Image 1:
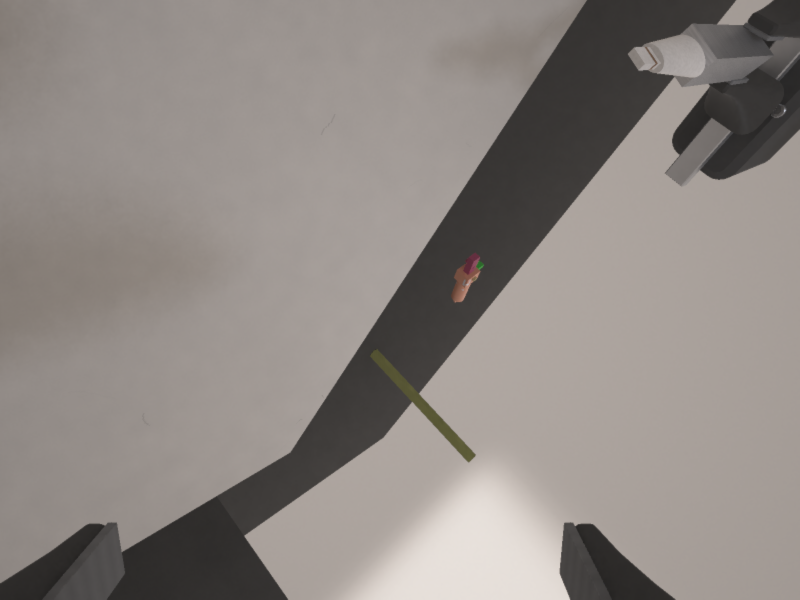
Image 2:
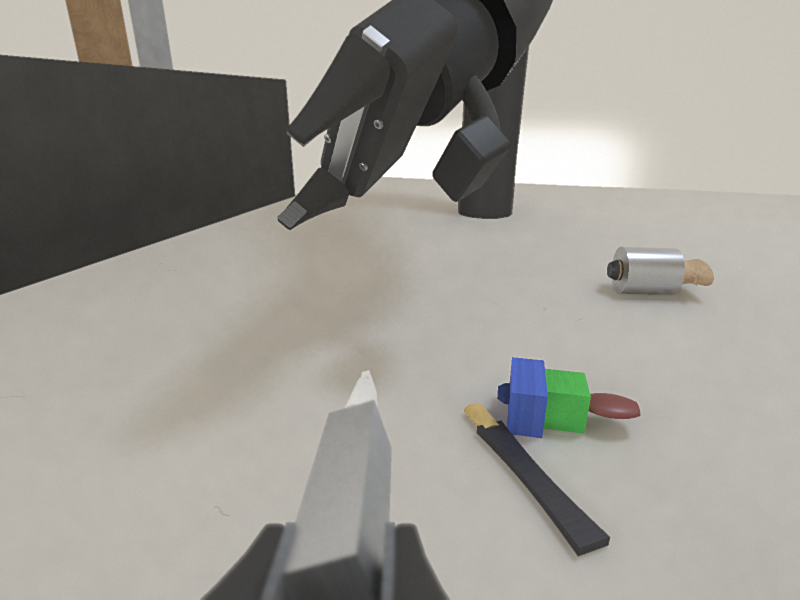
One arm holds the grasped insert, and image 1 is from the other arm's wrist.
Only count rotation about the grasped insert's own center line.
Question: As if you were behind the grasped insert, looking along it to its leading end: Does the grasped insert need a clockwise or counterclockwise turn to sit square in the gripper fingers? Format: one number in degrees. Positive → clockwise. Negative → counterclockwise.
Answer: 18
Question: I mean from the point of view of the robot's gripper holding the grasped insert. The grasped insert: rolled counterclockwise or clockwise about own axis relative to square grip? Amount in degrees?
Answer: Counterclockwise, 18 degrees
